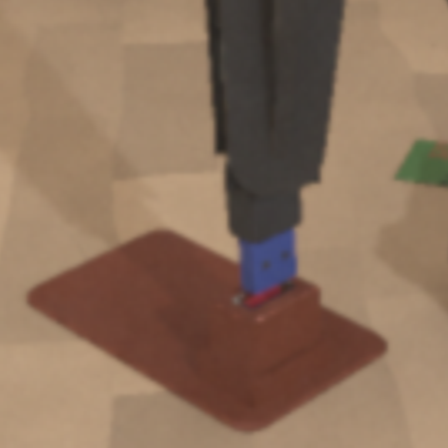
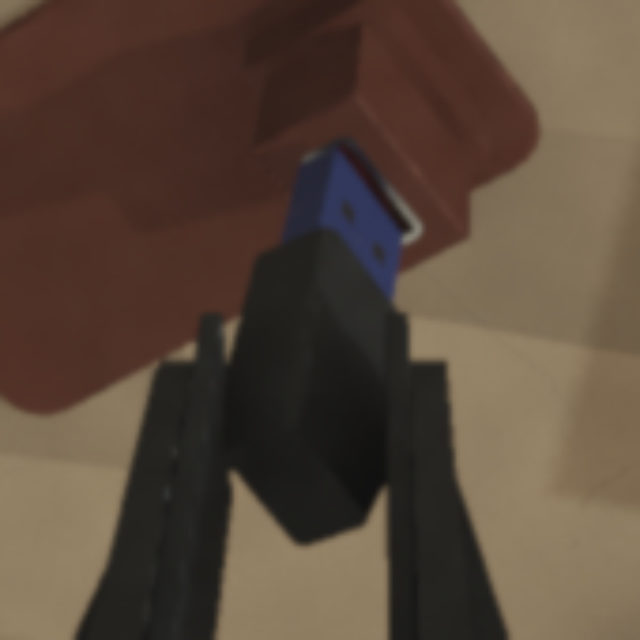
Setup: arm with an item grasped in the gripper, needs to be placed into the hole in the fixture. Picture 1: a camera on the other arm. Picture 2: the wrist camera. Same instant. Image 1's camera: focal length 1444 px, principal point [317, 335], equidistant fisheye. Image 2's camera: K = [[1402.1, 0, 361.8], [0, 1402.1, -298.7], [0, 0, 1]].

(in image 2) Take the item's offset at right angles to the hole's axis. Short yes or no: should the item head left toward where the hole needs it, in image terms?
No
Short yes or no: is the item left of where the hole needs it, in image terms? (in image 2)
Yes
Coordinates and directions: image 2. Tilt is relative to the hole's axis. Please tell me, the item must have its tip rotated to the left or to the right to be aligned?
To the left.
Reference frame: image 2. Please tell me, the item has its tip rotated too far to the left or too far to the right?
Too far to the right.
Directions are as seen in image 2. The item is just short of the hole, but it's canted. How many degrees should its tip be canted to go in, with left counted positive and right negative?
+4°
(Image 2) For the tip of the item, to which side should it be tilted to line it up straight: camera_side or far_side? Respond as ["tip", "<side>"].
["tip", "far_side"]
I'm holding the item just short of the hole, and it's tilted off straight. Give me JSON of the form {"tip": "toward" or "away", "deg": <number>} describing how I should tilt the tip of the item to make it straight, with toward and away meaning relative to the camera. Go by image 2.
{"tip": "away", "deg": 3}
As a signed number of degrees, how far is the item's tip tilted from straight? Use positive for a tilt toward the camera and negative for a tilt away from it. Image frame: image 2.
+3°
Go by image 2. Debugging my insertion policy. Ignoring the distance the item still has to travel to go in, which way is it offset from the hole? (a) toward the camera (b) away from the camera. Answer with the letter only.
a
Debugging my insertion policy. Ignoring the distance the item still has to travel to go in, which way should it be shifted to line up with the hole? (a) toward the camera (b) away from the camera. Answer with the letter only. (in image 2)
b
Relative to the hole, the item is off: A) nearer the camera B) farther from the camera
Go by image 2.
A
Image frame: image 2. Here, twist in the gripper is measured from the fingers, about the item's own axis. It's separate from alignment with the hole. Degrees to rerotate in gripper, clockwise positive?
+32°
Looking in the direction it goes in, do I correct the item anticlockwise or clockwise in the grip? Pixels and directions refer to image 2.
clockwise
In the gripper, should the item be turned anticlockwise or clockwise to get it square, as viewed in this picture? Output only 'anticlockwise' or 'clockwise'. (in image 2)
clockwise
